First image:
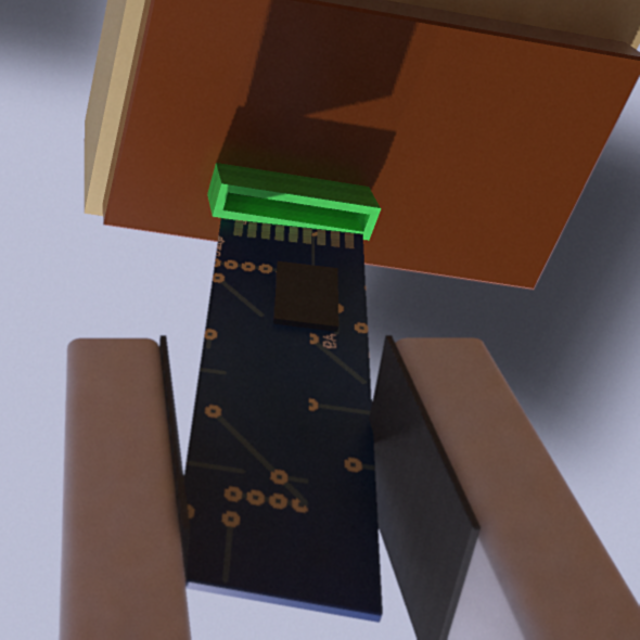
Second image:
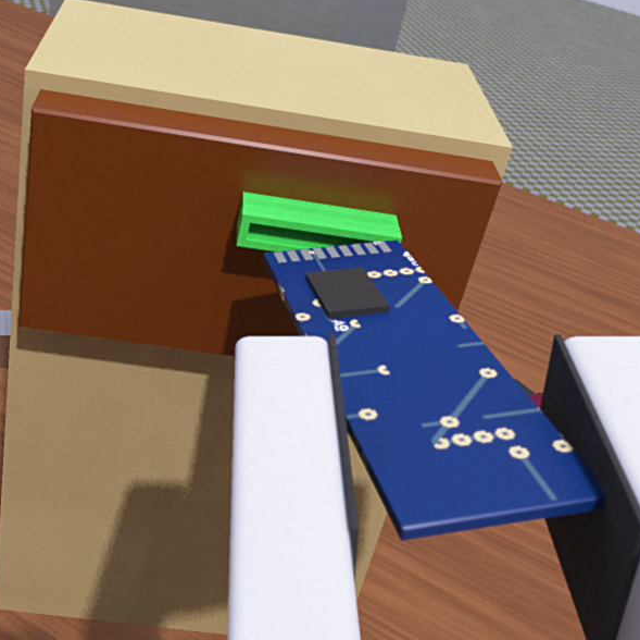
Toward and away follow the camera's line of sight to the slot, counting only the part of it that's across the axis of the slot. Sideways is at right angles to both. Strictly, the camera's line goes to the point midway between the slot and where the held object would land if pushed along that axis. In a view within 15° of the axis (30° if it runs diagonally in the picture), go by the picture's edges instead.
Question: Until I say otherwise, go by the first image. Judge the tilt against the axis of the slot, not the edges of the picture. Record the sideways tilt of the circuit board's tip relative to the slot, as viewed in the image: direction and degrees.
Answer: Right, 13°
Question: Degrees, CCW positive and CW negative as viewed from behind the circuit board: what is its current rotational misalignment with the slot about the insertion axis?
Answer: 10°
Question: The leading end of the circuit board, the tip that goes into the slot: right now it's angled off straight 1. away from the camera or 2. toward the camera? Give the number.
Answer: 2
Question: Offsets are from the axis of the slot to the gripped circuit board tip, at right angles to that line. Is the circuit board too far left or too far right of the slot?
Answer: left
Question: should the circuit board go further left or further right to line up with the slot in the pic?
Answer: further right
